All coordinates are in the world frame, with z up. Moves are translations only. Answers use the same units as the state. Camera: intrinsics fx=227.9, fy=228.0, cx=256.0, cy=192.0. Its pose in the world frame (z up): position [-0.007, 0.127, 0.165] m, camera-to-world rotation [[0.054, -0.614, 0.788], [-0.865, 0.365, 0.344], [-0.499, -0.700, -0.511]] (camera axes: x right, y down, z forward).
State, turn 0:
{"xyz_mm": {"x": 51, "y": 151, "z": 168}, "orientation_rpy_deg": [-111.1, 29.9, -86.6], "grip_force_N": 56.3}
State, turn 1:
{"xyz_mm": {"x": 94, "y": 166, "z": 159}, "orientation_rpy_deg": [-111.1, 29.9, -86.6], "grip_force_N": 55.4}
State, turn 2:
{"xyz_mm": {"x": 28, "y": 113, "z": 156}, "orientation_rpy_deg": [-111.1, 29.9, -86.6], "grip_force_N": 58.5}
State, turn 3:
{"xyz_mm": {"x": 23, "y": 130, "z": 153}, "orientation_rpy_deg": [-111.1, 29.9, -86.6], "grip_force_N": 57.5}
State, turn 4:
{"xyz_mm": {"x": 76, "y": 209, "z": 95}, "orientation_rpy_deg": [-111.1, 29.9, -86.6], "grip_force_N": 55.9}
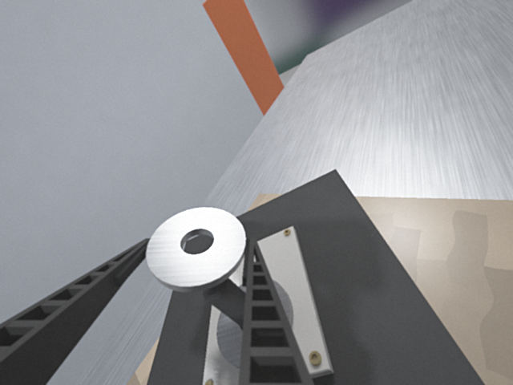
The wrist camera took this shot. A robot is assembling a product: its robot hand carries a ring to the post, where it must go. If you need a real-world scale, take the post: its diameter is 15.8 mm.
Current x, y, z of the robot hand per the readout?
{"x": 76, "y": 209, "z": 95}
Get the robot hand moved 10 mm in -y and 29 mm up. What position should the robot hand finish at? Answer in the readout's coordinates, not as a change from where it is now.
{"x": 76, "y": 199, "z": 124}
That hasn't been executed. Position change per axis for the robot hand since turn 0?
{"x": 25, "y": 58, "z": -73}
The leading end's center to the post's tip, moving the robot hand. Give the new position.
{"x": 61, "y": 206, "z": 81}
